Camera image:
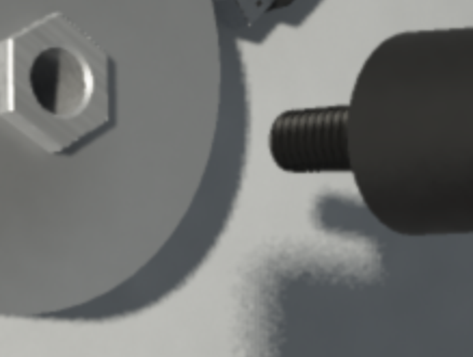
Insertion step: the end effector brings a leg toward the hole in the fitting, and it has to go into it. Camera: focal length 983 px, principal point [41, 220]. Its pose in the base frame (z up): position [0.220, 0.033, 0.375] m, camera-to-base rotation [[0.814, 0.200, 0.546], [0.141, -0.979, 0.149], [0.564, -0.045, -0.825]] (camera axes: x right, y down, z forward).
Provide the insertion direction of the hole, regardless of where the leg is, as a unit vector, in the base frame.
[0.00, 0.00, -1.00]
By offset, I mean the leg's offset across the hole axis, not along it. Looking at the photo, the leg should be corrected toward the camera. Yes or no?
Yes
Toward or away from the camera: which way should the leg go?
Toward the camera
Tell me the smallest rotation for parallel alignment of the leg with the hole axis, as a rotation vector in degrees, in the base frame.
[-4, 1, 0]
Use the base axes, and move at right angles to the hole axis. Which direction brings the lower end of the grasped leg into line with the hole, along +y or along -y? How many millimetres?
6 mm +y
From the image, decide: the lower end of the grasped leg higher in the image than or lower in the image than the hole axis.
Lower
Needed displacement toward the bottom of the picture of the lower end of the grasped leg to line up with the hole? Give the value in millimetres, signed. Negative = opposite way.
-17
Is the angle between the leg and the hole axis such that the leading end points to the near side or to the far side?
Far side
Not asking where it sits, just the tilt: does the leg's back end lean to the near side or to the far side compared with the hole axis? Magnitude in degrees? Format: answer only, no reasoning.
3° to the near side
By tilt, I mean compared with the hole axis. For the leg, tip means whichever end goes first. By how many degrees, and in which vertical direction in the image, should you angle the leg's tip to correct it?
3° down
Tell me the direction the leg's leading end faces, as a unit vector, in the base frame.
[0.02, 0.07, -1.00]
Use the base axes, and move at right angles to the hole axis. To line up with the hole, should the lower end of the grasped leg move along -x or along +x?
-x
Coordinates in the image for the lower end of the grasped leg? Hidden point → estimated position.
[289, 141]
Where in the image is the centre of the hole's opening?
[61, 80]
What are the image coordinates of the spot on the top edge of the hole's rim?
[54, 46]
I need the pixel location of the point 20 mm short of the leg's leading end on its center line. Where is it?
[397, 135]
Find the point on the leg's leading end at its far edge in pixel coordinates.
[310, 136]
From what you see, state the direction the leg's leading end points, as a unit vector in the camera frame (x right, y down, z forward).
[-0.54, -0.02, 0.84]
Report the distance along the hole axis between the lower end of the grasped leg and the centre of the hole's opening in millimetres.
25 mm
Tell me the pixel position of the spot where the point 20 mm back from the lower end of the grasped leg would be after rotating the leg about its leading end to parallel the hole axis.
[400, 125]
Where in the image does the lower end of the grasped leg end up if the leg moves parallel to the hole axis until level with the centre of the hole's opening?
[179, 157]
